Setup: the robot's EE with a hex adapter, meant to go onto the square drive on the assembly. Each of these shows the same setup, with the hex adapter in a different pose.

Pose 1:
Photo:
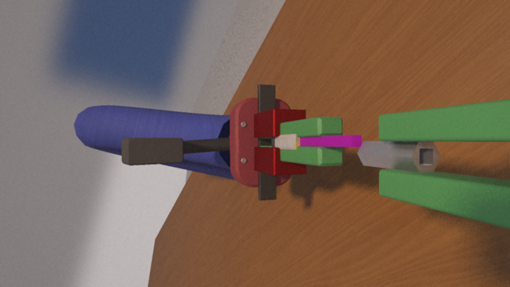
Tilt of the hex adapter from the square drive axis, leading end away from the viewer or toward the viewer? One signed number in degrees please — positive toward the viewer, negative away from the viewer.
-2
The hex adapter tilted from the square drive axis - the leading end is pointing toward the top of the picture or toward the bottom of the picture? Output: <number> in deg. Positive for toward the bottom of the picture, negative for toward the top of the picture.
-1
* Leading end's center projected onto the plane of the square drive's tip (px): (364, 152)

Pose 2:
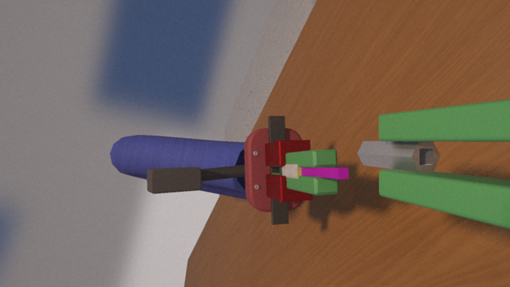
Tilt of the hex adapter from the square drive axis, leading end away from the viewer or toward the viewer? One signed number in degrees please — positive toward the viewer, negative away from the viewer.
4
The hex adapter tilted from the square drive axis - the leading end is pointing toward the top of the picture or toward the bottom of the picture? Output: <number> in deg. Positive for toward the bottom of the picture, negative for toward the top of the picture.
-4
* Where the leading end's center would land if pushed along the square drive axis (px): (347, 154)

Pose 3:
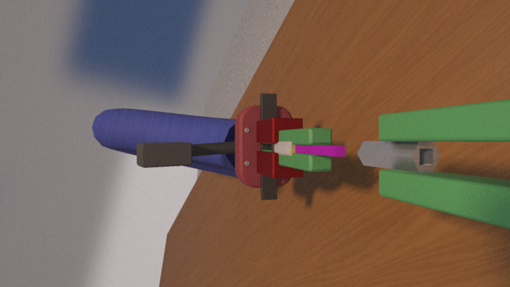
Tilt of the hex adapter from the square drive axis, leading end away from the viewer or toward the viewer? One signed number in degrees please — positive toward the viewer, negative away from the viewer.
0
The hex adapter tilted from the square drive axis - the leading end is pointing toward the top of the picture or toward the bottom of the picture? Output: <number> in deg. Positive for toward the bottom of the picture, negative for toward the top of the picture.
0
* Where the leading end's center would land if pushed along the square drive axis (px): (340, 151)

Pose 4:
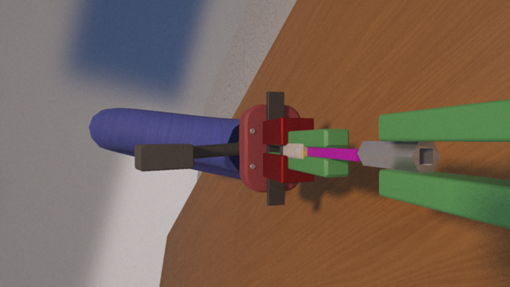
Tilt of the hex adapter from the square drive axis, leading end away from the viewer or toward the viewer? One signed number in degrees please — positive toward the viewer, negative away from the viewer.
0
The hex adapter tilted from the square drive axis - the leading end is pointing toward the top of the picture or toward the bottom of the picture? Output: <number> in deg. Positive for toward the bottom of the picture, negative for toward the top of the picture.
0
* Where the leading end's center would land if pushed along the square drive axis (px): (361, 152)

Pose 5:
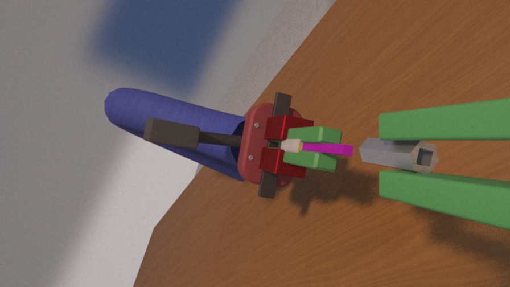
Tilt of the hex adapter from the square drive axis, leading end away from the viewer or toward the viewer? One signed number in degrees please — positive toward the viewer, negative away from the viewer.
-2
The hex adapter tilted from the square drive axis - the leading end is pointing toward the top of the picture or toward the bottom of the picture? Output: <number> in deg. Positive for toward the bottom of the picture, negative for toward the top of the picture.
-2
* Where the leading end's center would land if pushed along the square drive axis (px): (342, 149)

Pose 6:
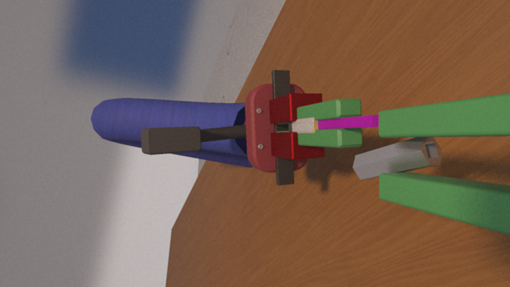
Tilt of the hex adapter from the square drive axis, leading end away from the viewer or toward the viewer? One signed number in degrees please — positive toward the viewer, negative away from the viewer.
13
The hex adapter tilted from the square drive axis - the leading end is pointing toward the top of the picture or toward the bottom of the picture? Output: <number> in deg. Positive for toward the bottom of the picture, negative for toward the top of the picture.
16
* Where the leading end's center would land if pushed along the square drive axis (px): (359, 167)

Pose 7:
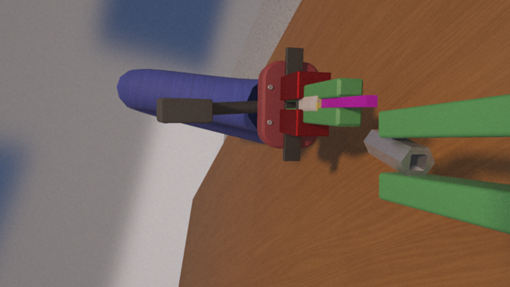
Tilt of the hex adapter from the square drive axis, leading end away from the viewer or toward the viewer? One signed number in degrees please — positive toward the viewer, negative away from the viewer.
-7
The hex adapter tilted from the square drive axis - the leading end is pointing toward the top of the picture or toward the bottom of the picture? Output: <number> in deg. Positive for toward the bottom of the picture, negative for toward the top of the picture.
-8
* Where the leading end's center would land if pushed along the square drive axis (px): (368, 140)

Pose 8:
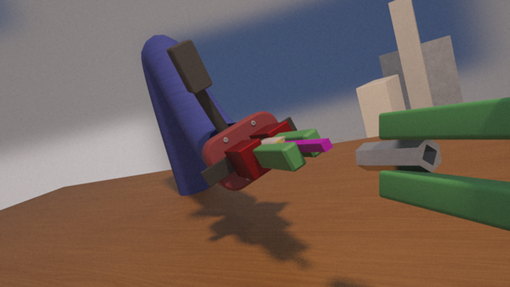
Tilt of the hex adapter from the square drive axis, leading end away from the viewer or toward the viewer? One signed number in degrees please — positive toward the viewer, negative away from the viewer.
4
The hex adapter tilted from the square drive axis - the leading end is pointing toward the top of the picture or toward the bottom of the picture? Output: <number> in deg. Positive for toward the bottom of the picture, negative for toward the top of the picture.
2
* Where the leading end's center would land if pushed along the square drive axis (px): (335, 156)
